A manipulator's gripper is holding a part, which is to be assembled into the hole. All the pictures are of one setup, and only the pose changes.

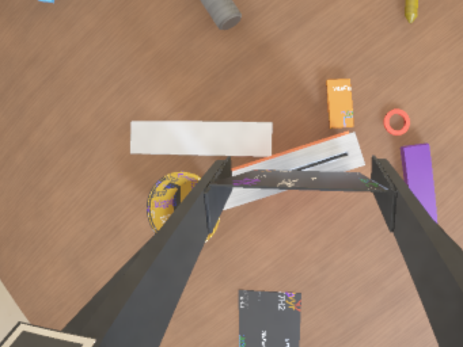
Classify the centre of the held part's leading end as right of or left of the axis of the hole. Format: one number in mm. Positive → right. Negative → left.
4.7
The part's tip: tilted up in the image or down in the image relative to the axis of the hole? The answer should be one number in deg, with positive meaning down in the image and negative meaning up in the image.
-1
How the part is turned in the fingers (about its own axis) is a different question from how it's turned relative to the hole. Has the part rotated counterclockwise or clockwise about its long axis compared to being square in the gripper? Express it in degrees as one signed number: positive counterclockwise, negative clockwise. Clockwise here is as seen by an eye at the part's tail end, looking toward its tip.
-2
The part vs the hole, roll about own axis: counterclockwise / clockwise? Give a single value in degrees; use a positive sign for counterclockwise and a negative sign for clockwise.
-20
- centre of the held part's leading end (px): (307, 171)
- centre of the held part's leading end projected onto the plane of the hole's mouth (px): (307, 171)
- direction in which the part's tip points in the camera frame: [0.05, -0.03, 1.00]
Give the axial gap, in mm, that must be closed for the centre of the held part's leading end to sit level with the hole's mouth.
Unclear when looking along the axis: about 0 to 17 mm. A look from the side would help.

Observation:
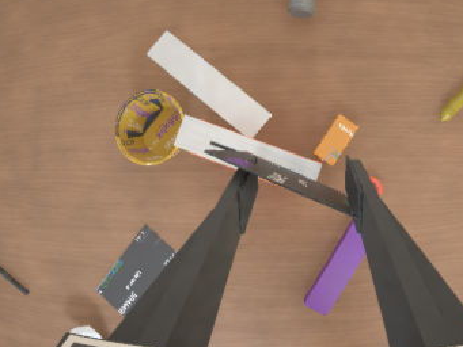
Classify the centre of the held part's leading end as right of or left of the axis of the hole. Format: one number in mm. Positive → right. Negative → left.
21.0
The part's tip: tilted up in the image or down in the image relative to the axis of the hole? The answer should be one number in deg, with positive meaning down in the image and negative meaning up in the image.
-3
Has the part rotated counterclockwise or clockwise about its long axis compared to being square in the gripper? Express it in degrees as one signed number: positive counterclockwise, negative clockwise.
-24
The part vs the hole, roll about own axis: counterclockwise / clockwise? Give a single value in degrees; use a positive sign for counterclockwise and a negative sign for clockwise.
-3
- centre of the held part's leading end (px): (294, 172)
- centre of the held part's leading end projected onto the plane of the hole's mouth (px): (294, 172)
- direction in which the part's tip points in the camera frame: [0.02, -0.01, 1.00]
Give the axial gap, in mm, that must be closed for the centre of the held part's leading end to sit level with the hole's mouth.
Unclear when looking along the axis: about 0 to 22 mm. A look from the side would help.

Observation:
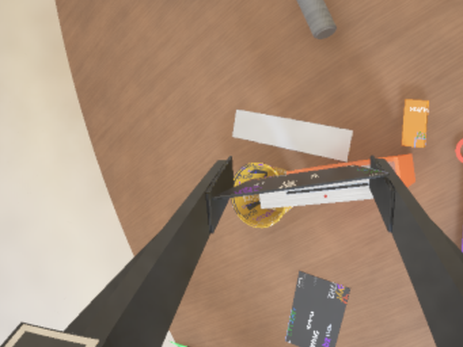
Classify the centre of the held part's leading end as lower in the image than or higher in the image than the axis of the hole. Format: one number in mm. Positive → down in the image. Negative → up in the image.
-12.0
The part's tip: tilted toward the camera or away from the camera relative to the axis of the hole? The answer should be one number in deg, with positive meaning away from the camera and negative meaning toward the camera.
25
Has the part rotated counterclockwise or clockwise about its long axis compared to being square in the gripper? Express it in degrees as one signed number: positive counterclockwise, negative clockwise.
7
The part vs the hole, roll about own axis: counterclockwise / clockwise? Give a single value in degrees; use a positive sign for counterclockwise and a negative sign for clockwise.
0
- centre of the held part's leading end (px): (302, 172)
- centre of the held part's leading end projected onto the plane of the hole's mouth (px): (328, 167)
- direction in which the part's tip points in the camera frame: [0.02, -0.01, 1.00]
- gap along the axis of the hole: 35.9 mm
